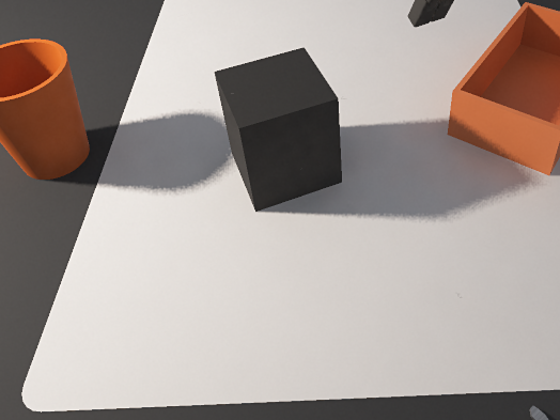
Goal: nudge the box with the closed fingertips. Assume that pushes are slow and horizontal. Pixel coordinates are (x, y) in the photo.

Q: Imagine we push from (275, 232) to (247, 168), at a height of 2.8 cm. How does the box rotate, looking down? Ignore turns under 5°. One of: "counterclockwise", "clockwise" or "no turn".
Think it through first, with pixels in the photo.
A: In the photo, it goes mostly up.
The center of mass is at (280, 128). Projected to the push's height, it's at (281, 139).
The push's line passes left of the center of mass.
Pushing up, left of the center of mass, turns it clockwise.
Answer: clockwise
